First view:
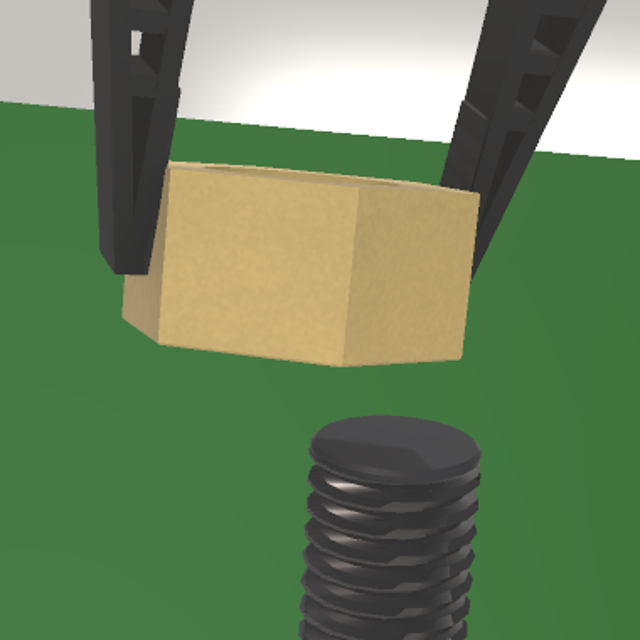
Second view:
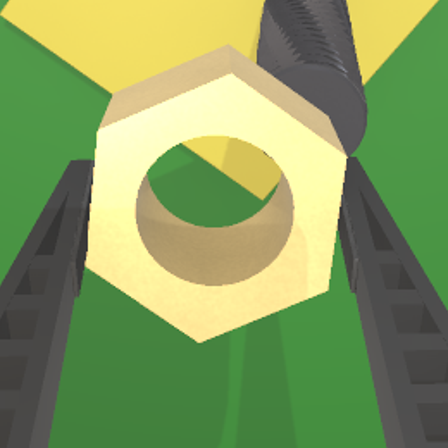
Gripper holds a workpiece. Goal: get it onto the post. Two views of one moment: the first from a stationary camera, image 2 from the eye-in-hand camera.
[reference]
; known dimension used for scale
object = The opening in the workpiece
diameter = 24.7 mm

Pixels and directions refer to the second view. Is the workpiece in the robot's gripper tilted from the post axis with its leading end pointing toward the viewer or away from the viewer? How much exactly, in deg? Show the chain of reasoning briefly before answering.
Leading end at (214, 163)
20 mm back along its center line: (214, 210)
If it were straight, that would be at (201, 225)
The difference has a component of 15.6 px toward the viewer
At about 5.62 px/mm, that's 15.6 / 5.62 = 2.8 mm
Its back end leans asin(2.8 / 20) = 8° that way, so its leading end points away from the viewer
Answer: 8° away
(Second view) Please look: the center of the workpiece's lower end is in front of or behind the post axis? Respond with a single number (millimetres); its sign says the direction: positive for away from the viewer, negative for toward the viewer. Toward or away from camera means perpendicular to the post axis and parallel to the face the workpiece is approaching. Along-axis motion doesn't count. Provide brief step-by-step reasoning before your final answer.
The second view: leading end at (214, 163), post at (308, 120)
The first view: leading end at (287, 339), post at (396, 441)
Let g be the gap along the axis, d the offset away from the second view's camera, and s the offset to the right in the second view
s ≈ -16.9 mm
In the second view it looks 7.4 mm out along the axis: 0.43 g + 0.89 d + 0.11 s = 7.4
In the first view it looks 12.0 mm out along the axis: 0.94 g - 0.31 d + 0.13 s = 12.0
Solving: g = 16.0 mm, d = 2.7 mm
Answer: 2.7
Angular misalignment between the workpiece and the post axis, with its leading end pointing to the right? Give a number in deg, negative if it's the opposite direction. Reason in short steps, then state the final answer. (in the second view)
Leading end at (214, 163)
20 mm back along its center line: (214, 210)
If it were straight, that would be at (201, 225)
The difference has a component of 12.2 px to the right
At about 6.39 px/mm, that's 12.2 / 6.39 = 1.9 mm
Its back end leans asin(1.9 / 20) = 5° that way, so its leading end points to the left
Answer: -5
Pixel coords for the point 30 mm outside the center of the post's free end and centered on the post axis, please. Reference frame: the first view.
(412, 220)
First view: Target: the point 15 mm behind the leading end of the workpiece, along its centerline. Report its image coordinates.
(298, 219)
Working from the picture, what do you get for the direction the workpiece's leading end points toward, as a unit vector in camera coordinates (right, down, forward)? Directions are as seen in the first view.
[-0.09, 0.97, 0.23]
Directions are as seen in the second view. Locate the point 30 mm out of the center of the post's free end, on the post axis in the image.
(310, 202)
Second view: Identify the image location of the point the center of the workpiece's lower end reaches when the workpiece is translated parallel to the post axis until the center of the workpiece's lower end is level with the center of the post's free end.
(222, 123)
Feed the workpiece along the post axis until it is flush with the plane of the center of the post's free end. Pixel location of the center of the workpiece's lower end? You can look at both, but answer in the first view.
(282, 457)
